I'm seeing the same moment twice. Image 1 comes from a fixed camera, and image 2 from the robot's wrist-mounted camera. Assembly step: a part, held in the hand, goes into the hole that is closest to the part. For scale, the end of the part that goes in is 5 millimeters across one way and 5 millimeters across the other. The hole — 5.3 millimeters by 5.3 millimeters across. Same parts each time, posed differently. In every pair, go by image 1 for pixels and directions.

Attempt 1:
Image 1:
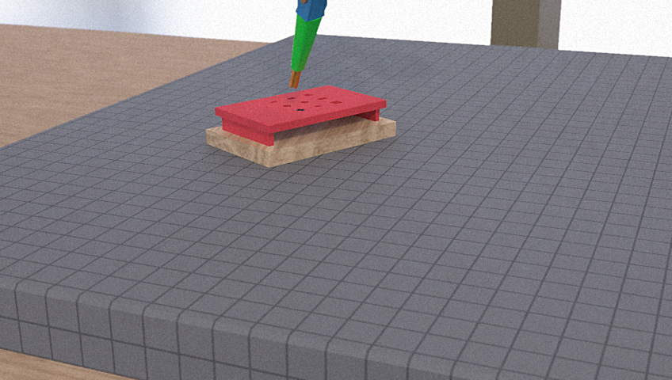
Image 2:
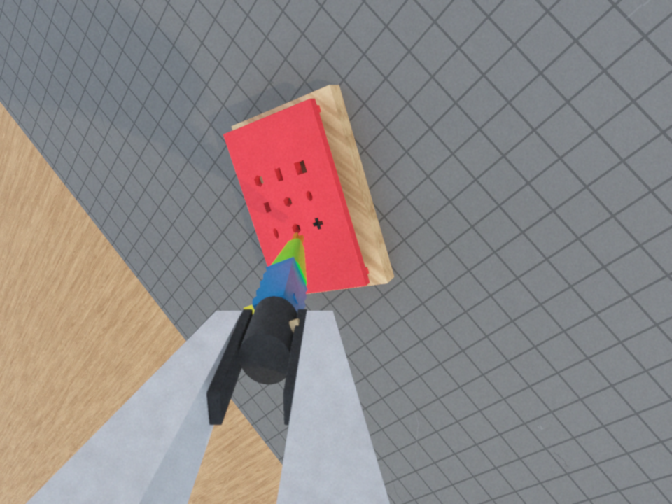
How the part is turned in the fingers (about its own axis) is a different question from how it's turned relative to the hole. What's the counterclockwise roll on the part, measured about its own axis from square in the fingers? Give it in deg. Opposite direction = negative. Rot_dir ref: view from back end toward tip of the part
+21

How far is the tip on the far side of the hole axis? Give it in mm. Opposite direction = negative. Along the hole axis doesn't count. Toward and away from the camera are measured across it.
+0.9

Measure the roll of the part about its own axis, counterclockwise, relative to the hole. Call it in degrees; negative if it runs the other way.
+3

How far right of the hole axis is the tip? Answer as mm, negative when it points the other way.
-3.6

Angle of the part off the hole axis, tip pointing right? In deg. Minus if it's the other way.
-11

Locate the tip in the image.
(293, 85)

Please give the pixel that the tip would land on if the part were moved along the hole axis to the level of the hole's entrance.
(293, 109)

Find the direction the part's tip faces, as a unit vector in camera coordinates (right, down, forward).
[-0.21, 0.69, 0.69]

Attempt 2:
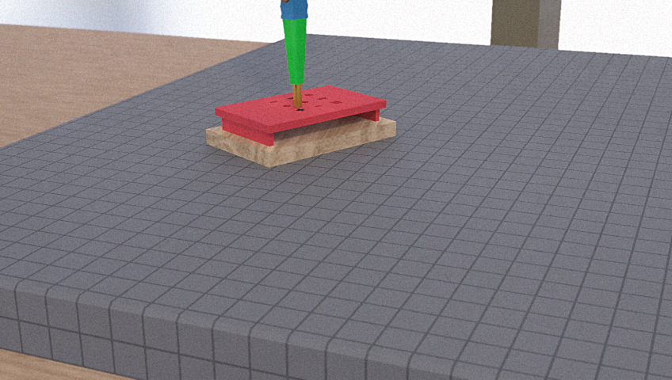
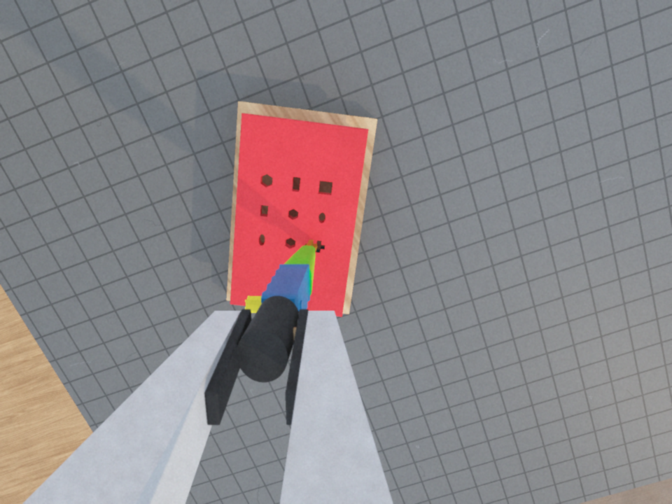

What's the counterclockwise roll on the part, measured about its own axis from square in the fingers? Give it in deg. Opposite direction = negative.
+1

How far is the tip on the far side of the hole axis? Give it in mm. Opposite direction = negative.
+2.8

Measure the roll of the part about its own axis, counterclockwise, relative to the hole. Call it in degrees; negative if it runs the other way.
+8

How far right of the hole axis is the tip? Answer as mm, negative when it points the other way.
-1.4

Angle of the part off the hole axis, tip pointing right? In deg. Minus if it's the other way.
+1

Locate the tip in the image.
(297, 106)

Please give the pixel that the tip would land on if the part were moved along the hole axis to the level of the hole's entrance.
(297, 108)

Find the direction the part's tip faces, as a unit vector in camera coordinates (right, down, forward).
[0.03, 0.97, 0.26]
